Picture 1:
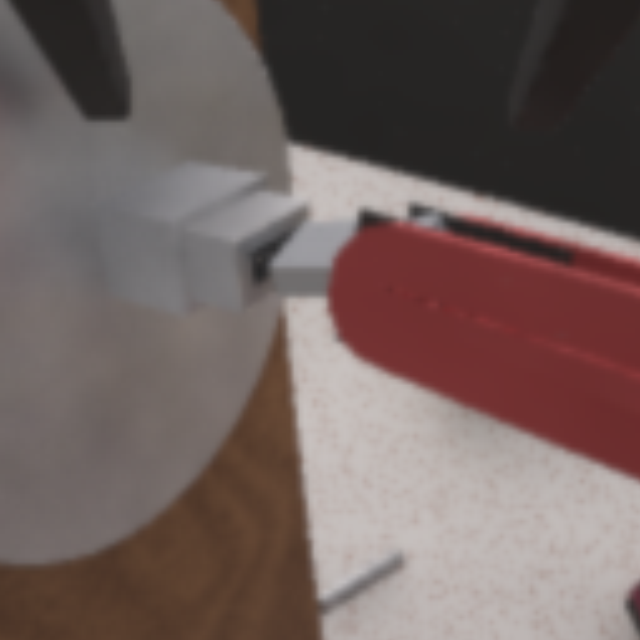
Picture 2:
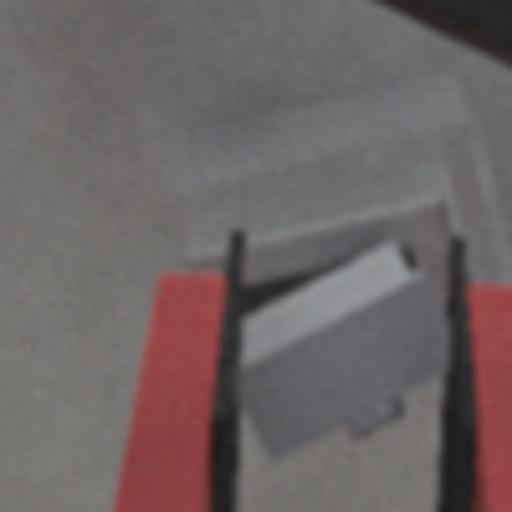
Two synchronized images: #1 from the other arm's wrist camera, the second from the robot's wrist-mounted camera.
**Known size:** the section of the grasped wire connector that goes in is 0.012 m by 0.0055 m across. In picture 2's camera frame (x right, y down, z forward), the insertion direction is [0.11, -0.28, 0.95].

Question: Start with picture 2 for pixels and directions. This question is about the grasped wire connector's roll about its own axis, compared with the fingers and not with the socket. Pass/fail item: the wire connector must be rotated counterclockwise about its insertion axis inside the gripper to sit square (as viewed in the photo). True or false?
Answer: False
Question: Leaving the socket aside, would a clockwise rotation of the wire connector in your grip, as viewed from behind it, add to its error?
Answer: No
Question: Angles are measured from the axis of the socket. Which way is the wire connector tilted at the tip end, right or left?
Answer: Left
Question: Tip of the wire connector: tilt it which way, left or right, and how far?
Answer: 3.1° to the right
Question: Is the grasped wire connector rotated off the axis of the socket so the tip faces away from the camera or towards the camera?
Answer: away
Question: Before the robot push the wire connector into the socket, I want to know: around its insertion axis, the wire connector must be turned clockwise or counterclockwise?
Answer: Clockwise
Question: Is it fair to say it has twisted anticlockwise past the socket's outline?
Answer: Yes
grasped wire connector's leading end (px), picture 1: x=291, y=258
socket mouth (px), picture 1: x=277, y=255
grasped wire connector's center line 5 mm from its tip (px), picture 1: x=319, y=258
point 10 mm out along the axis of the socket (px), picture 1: x=330, y=267
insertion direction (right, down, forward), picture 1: [-0.83, -0.20, 0.51]
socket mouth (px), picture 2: x=334, y=305
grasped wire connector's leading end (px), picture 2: x=332, y=317
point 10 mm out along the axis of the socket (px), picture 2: x=328, y=351
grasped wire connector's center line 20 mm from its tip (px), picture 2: x=345, y=360
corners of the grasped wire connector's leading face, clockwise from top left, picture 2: x=235, y=323, x=392, y=240, x=430, y=312, x=273, y=394
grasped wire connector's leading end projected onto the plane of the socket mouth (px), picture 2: x=334, y=305
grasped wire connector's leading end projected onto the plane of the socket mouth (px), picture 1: x=277, y=255
